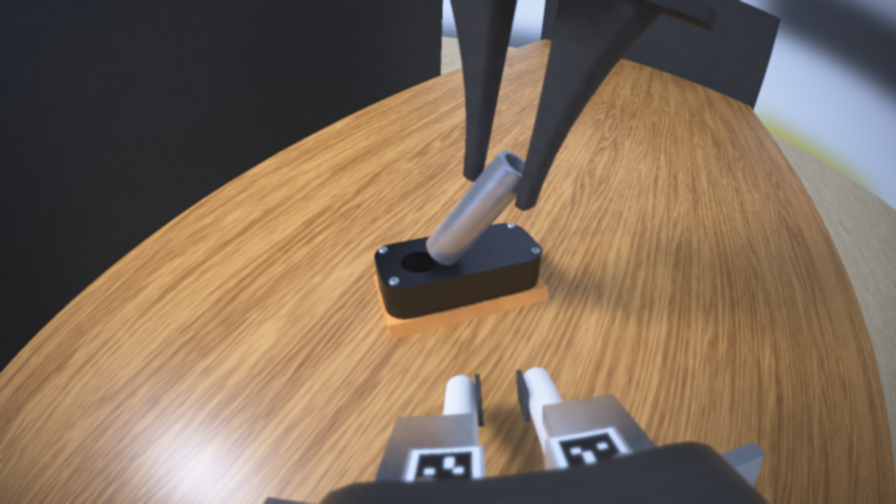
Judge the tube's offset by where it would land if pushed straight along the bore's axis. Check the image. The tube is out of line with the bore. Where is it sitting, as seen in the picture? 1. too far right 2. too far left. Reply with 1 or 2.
1
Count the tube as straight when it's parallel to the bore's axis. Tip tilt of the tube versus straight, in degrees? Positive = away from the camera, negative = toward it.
+16°
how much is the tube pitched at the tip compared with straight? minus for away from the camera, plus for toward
-16°
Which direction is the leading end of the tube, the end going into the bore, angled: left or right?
left
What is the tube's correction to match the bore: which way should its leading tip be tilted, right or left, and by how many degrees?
Right, 31 degrees
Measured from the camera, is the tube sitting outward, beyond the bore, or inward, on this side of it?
Outward
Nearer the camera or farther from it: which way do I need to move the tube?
Nearer the camera.
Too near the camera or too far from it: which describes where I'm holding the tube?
Too far from it.
